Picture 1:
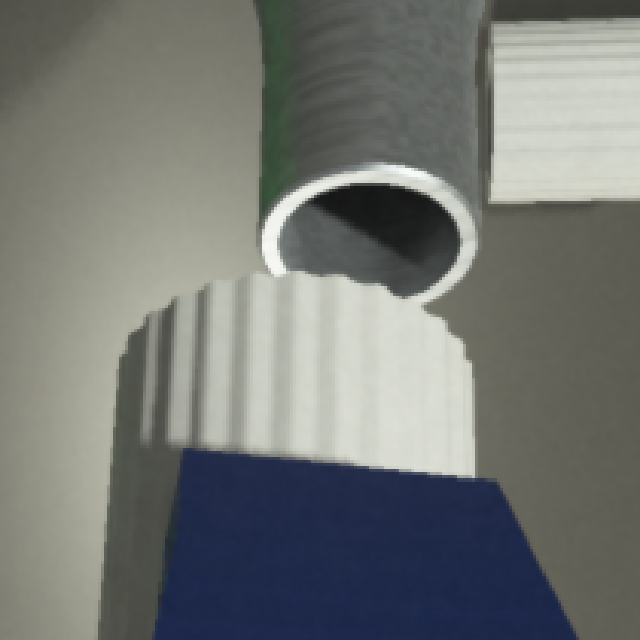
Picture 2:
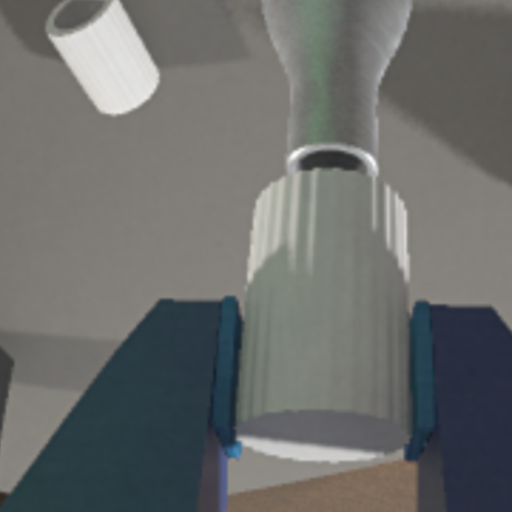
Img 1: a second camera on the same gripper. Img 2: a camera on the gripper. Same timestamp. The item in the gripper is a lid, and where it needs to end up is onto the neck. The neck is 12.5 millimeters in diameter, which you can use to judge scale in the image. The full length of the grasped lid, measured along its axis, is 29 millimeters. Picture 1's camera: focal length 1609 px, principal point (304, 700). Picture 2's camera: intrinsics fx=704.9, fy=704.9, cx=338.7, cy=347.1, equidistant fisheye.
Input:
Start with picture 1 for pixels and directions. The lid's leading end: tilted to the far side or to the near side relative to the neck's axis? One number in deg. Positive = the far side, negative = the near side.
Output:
0
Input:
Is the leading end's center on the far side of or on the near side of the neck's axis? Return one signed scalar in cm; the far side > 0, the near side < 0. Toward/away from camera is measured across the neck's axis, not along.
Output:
-0.08
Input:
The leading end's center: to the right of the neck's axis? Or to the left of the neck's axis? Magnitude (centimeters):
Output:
left, 0.39 cm
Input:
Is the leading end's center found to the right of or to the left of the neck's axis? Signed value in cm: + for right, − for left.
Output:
-0.39
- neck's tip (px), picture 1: (369, 246)
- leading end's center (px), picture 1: (295, 385)
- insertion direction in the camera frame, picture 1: [0.02, -0.91, 0.40]
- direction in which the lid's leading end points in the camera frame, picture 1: [0.02, -0.92, 0.40]
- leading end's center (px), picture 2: (330, 215)
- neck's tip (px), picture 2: (331, 173)
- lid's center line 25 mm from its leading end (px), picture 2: (323, 406)
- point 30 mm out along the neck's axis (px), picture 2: (325, 378)
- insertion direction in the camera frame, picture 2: [0.02, -0.91, 0.41]
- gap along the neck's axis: 0.99 cm
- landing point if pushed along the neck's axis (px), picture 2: (332, 154)
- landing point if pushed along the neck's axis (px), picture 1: (298, 236)
